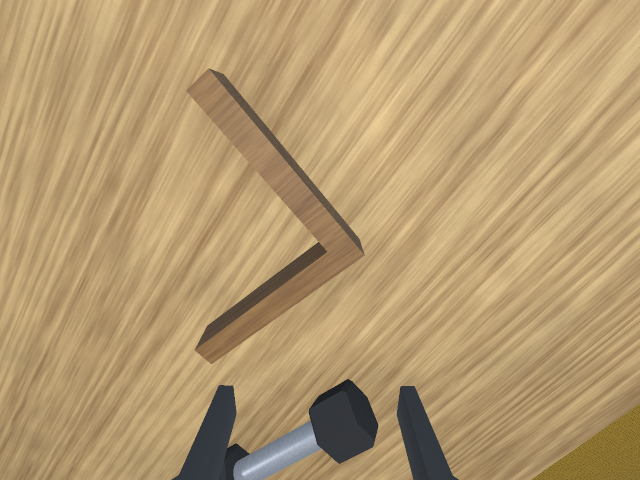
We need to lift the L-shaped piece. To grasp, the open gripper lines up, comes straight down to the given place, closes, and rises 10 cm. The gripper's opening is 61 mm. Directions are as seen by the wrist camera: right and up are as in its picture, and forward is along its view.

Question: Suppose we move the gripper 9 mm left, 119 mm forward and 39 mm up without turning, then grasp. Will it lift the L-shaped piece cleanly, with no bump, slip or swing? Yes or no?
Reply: Yes
